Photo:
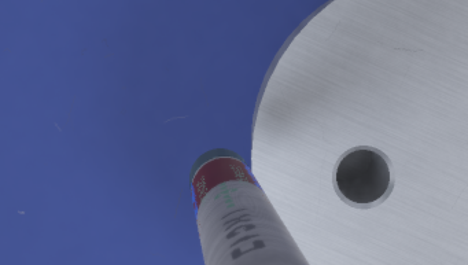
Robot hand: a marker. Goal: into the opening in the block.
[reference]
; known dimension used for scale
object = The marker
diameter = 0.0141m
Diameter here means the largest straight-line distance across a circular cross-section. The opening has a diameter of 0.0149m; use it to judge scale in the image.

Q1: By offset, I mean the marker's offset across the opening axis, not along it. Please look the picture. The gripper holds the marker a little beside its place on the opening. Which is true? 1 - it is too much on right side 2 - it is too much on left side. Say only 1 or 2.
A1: 2

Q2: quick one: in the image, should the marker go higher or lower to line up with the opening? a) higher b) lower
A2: b

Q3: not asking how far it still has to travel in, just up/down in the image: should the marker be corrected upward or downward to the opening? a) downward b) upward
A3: a

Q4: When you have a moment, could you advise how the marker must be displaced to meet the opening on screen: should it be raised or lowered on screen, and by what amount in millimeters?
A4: Lowered, 6.1 mm

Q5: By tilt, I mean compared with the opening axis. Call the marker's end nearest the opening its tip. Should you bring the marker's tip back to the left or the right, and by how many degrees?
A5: The right, 6°

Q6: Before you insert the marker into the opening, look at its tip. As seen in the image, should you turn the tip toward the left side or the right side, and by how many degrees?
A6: The right side, 6 degrees
